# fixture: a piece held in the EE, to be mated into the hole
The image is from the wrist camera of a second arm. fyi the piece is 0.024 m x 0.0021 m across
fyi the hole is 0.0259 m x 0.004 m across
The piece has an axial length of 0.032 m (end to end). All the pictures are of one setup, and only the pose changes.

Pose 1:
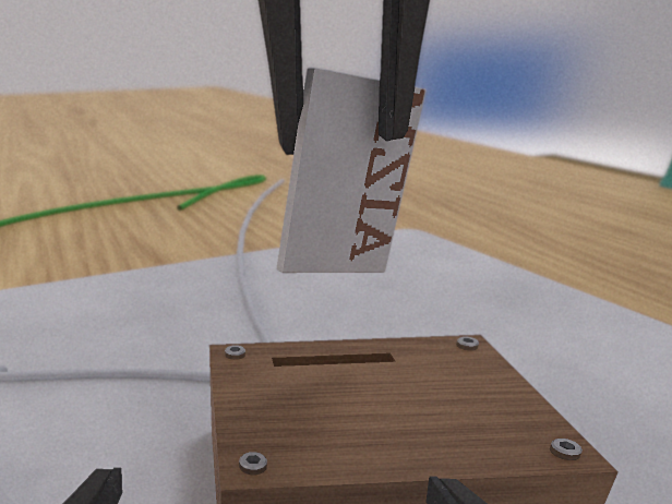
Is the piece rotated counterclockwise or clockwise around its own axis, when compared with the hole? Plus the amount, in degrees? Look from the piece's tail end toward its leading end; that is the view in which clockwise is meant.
24 degrees counterclockwise

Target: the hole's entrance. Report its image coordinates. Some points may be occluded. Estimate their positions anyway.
(333, 359)

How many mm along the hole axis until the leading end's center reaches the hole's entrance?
22 mm

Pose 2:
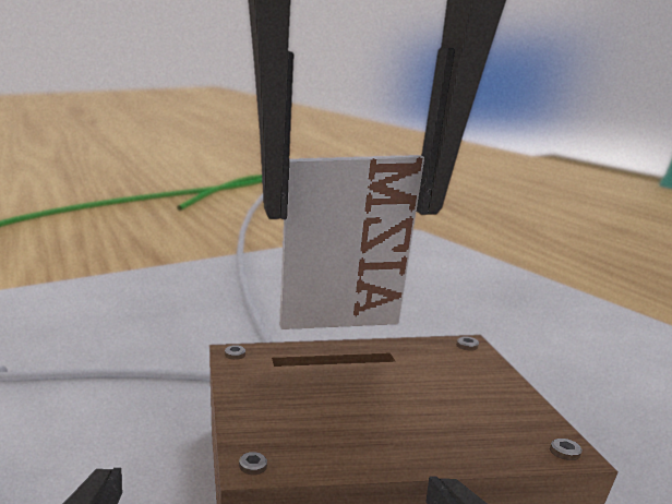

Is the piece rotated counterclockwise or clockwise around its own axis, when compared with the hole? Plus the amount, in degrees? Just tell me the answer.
1 degree counterclockwise

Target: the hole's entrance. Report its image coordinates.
(333, 359)

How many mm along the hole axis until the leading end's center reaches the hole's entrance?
9 mm

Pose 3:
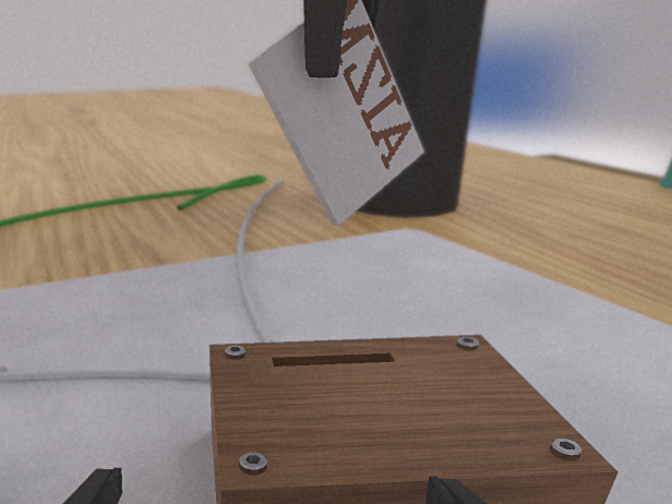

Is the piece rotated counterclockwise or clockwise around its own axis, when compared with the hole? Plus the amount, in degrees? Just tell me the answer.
27 degrees counterclockwise

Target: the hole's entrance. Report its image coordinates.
(333, 359)

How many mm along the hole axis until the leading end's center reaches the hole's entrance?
34 mm

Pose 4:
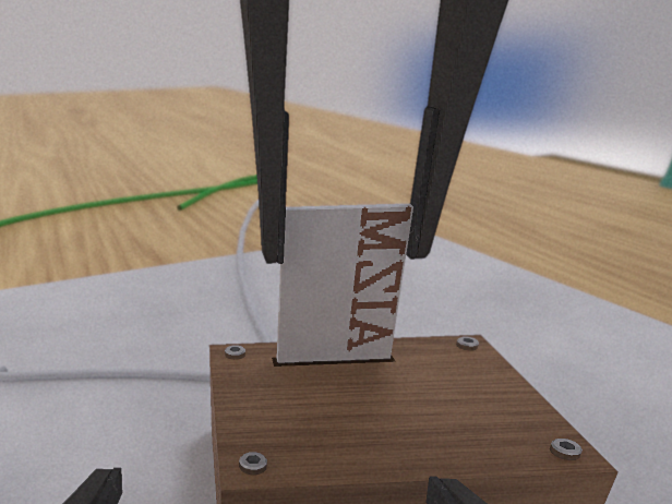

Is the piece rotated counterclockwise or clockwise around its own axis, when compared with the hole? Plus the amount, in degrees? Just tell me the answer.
0 degrees

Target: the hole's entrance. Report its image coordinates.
(333, 359)

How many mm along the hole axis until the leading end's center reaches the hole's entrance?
0 mm

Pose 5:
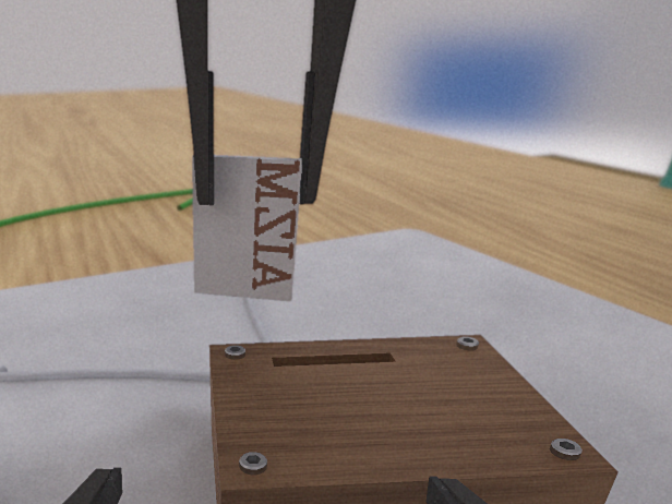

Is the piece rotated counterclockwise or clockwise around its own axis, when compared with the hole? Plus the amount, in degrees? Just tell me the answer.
16 degrees clockwise

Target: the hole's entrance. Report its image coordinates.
(333, 359)

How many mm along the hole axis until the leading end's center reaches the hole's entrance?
5 mm

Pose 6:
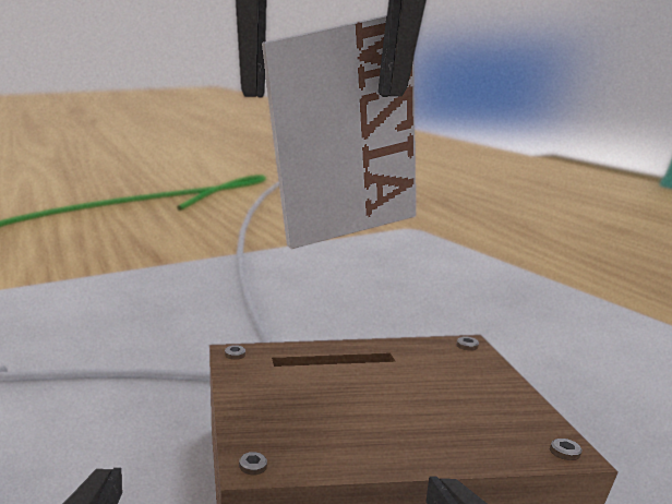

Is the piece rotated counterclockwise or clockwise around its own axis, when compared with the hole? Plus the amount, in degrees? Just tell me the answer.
10 degrees counterclockwise

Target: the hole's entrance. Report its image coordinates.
(333, 359)

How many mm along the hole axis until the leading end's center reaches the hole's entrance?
29 mm

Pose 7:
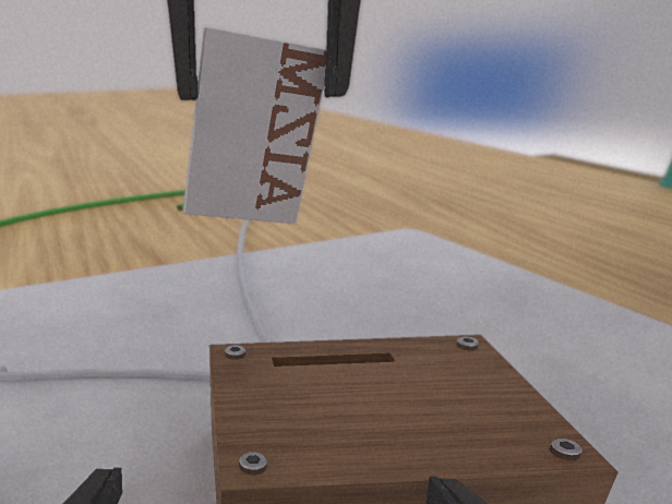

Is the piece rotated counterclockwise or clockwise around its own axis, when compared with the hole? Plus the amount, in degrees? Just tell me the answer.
12 degrees counterclockwise

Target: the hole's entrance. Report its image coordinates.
(333, 359)

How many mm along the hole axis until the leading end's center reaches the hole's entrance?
27 mm
